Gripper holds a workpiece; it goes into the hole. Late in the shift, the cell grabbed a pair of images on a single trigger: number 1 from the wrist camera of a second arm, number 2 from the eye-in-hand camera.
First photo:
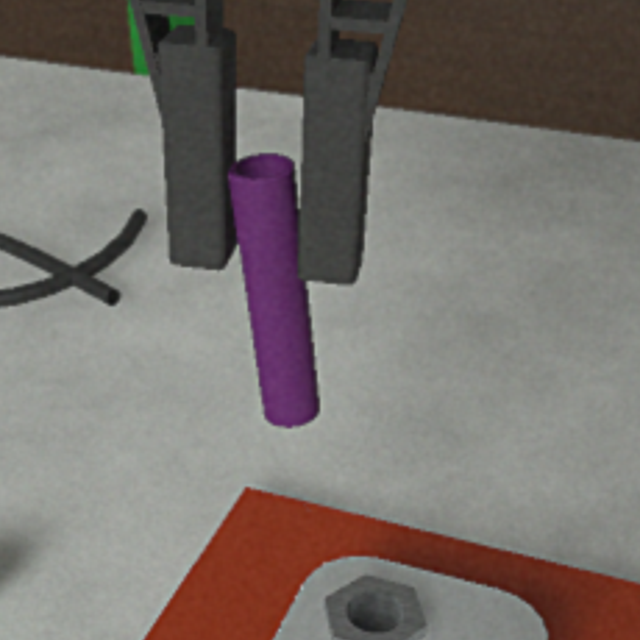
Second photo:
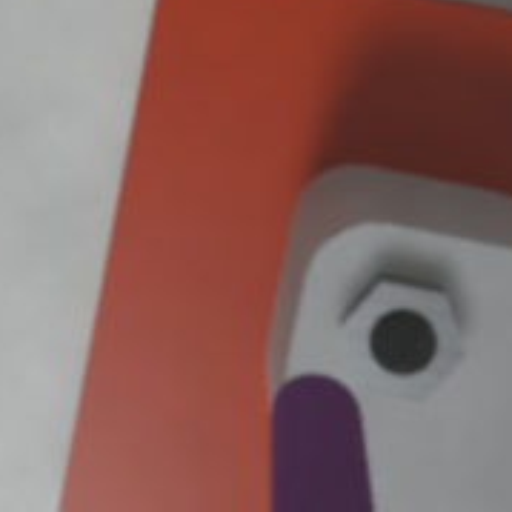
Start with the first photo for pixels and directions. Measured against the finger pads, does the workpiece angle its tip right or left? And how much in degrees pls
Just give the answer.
7° right

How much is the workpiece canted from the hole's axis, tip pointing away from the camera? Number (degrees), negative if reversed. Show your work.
If it were straight, the workpiece would be seen about 54° from end-on
It's seen about 54° from end-on
Its rear end leans 54 - 54 = 0°
So: 0

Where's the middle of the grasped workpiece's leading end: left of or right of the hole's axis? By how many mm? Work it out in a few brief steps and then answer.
Tip at (291, 410), hole at (375, 611)
Gap along the axis ≈ 35.0 mm
Pushed straight in, it lands at (294, 548)
Its miss has a component of 81.7 px left
Scale that way ≈ 5.0 px/mm
Offset = 81.7 / 5.0 = 16.3 mm
So: 16.3 mm left

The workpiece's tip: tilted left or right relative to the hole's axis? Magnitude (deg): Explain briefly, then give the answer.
Tip at (291, 410)
30 mm back along its center line: (273, 266)
If it were straight, that would be at (289, 264)
The difference has a component of 15.4 px left
At about 5.96 px/mm, that's 15.4 / 5.96 = 2.6 mm
Its rear end leans asin(2.6 / 30) = 5° that way, so its tip points right
So: 5° right

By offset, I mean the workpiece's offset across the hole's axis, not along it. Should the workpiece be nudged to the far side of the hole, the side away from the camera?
No

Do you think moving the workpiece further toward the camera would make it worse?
No
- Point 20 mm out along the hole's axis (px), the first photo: (379, 535)
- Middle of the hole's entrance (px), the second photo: (403, 342)
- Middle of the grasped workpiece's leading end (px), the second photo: (316, 416)
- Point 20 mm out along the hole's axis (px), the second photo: (439, 442)
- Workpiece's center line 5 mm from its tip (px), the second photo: (318, 453)
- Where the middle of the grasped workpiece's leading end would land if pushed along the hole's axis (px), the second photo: (287, 249)

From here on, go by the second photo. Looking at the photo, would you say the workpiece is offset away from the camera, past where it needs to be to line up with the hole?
No

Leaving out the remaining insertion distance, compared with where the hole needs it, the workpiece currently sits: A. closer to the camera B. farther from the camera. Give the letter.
A
